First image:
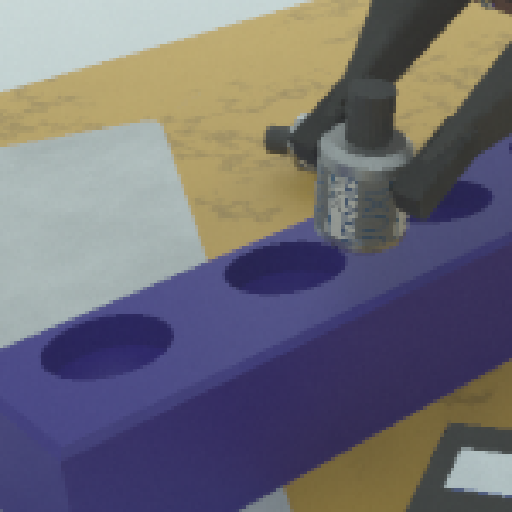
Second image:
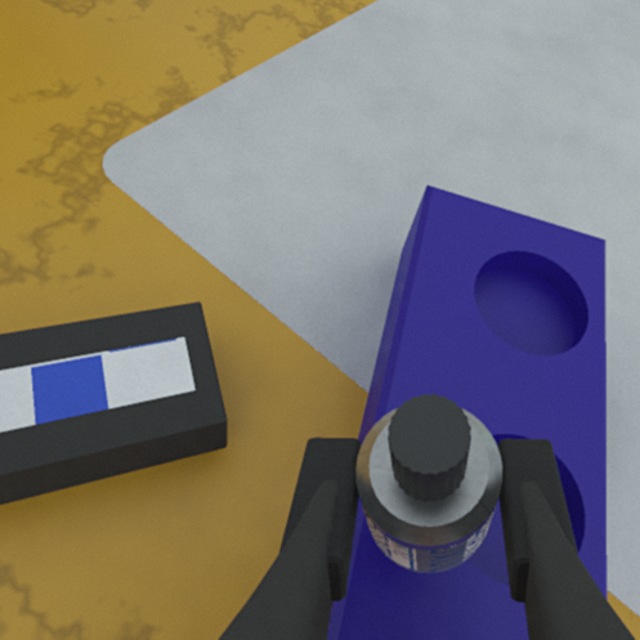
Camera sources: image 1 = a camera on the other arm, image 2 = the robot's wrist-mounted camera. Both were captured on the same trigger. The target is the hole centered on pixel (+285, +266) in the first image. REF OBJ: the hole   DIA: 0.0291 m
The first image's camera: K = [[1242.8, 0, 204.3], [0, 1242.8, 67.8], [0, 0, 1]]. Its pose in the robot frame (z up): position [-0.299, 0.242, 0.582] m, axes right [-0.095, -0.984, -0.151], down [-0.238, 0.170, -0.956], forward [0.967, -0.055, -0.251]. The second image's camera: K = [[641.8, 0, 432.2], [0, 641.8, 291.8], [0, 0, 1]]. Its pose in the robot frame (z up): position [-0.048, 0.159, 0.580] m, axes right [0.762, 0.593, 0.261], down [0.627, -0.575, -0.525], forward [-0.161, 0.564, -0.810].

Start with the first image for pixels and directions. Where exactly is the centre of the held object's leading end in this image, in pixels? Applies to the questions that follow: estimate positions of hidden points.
(359, 233)

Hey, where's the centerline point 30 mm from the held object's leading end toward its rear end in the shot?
(370, 114)

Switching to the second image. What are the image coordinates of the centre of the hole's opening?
(516, 505)

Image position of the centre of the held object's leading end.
(428, 510)

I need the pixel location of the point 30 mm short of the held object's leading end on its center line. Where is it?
(429, 450)

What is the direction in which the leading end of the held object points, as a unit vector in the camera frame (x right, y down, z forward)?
[-0.01, 0.55, 0.84]

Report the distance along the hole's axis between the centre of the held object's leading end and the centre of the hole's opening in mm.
10.6 mm

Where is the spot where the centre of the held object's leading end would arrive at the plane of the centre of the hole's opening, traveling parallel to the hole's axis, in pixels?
(414, 524)

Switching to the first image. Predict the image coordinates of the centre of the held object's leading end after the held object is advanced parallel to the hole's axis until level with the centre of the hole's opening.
(365, 276)

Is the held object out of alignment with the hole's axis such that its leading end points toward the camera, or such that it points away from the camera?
Away

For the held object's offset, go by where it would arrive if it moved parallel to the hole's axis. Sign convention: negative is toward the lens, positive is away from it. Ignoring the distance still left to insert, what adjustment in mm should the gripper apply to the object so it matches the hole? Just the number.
10.9

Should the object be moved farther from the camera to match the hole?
Yes

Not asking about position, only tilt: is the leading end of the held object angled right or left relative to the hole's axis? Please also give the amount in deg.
Left, 10 degrees

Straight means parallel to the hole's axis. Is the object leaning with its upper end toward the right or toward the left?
Its upper end is leaning toward the right.
